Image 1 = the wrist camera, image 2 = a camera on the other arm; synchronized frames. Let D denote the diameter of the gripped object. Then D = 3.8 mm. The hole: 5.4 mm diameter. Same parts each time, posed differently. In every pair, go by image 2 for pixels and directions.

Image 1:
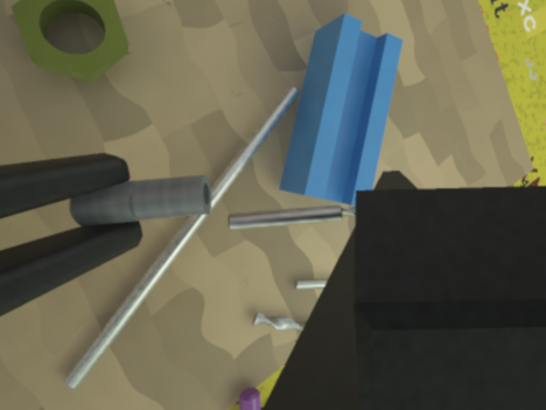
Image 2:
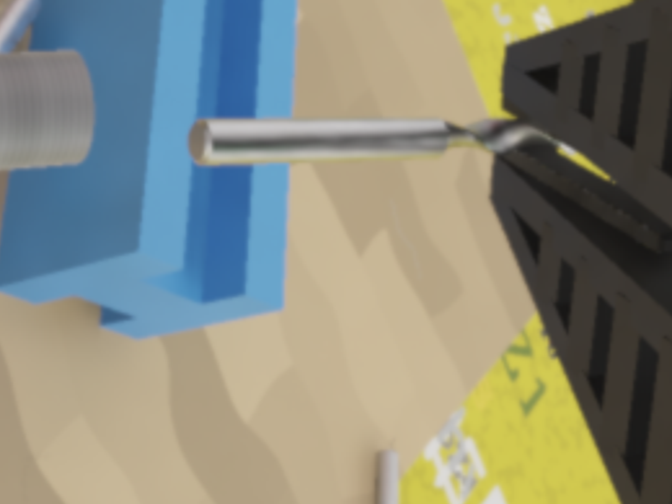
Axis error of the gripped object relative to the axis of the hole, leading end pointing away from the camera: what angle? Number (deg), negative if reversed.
-5

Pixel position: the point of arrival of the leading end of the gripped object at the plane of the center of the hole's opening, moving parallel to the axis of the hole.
(121, 147)

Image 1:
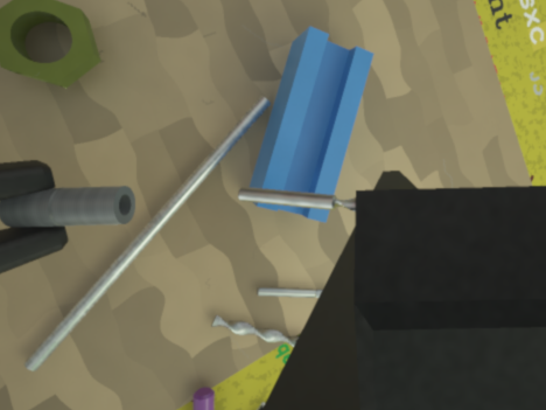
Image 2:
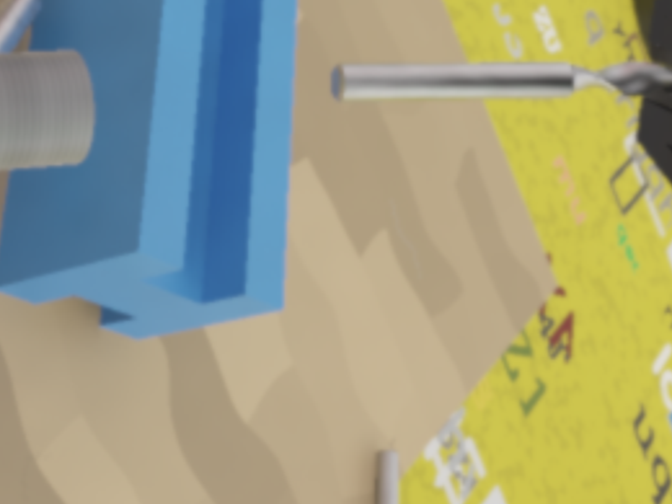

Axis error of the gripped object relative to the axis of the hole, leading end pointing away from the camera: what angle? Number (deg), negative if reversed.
12

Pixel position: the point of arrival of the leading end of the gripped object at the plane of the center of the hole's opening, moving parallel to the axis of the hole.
(58, 98)

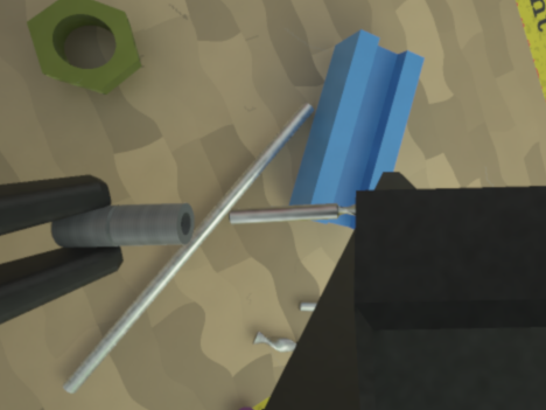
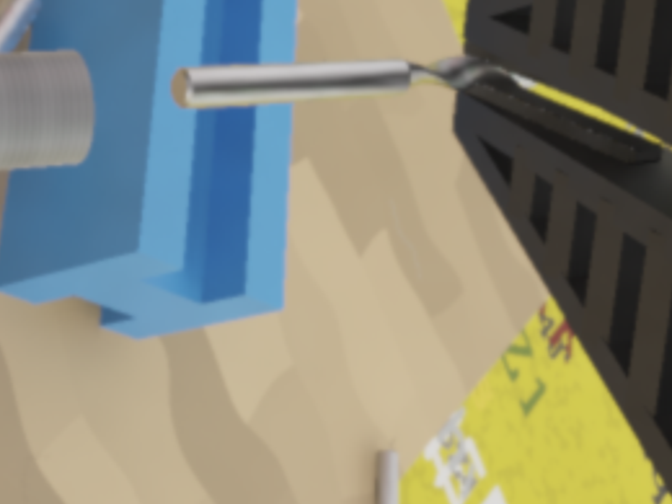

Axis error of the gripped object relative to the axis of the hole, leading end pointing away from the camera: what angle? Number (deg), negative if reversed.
-4

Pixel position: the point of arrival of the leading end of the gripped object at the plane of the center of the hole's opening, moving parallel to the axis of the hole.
(69, 94)

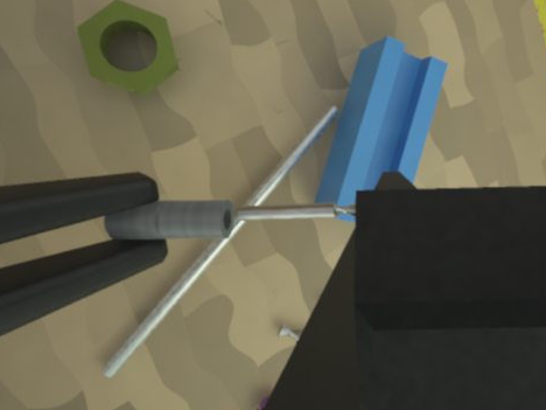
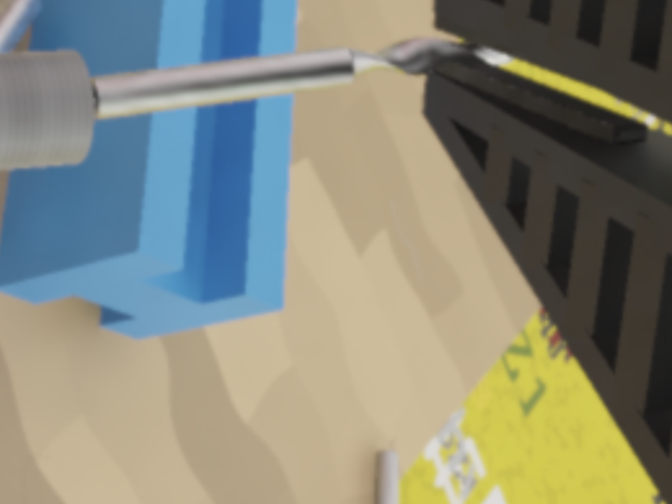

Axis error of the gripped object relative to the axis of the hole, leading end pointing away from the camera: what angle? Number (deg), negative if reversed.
6

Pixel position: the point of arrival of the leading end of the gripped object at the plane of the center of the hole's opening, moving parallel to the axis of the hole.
(64, 100)

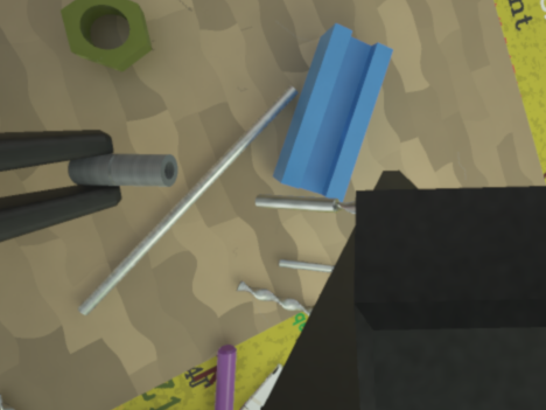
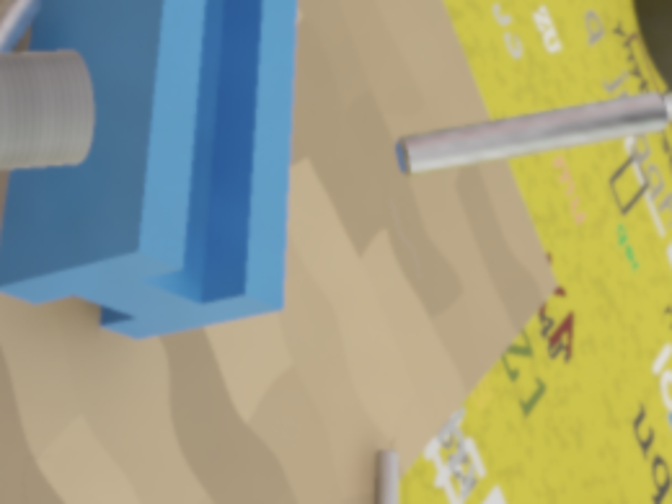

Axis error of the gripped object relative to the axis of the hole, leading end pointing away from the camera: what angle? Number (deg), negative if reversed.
20

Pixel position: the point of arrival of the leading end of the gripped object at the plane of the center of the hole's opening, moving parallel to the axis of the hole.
(104, 183)

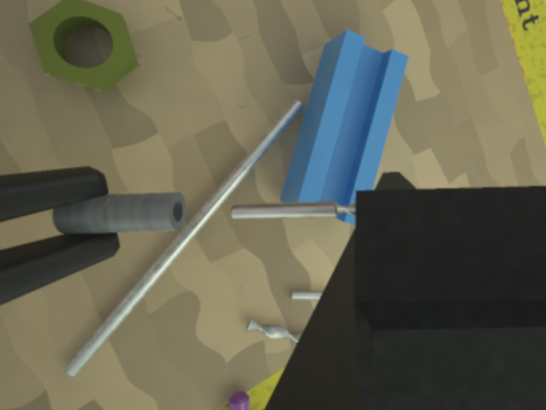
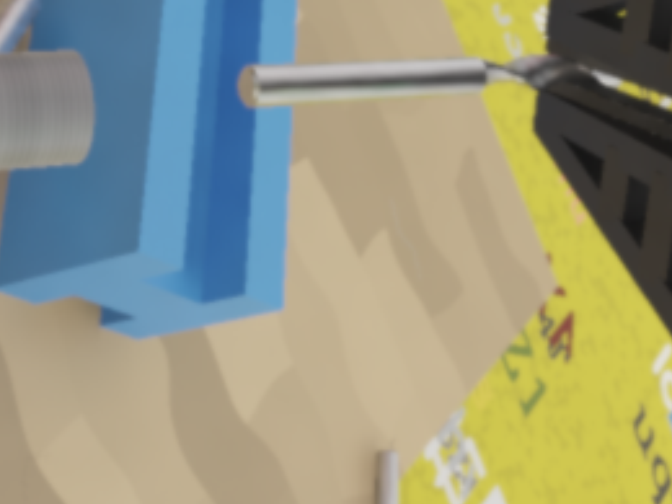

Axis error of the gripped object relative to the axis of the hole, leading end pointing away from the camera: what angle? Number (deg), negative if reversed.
0

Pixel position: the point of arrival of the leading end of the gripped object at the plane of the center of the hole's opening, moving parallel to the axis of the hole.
(87, 95)
